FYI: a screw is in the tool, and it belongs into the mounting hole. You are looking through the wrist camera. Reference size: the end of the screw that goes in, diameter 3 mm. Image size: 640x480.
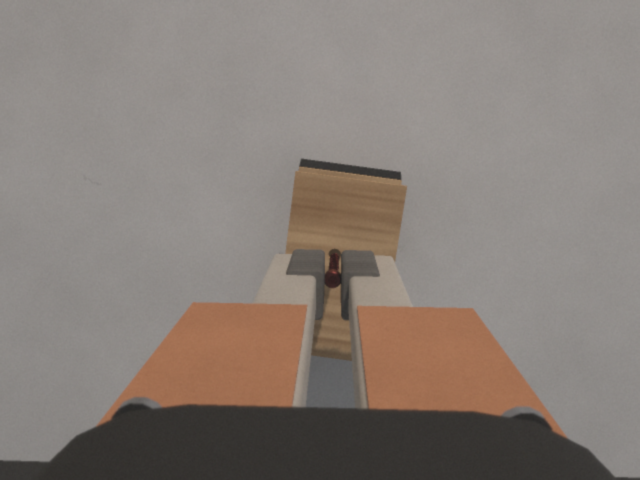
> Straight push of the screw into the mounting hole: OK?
Yes. It's lined up and straight, so push it straight in.
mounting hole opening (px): (334, 255)
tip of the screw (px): (334, 257)
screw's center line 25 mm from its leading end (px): (332, 278)
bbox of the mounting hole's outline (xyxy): [328, 248, 341, 261]
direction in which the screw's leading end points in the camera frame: [0.04, -0.20, 0.98]
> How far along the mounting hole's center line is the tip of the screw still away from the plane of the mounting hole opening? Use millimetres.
Can't tell exactly from nearly end-on: roughly 1 to 21 mm. A side view would settle it.
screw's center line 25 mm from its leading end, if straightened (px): (333, 278)
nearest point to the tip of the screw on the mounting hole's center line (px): (334, 257)
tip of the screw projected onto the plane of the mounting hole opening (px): (334, 255)
